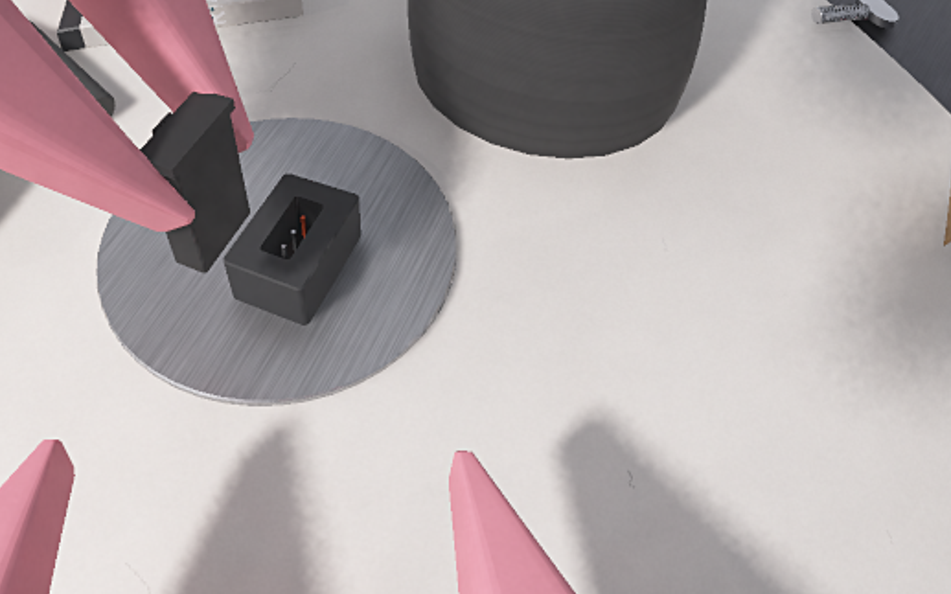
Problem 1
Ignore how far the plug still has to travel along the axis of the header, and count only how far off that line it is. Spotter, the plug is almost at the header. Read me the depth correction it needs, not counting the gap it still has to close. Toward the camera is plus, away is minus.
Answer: -12 mm

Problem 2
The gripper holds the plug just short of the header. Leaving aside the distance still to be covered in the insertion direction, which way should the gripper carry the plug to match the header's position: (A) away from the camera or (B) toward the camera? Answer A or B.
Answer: A

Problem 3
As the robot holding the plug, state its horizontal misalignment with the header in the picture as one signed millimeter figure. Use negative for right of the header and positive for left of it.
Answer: +15 mm
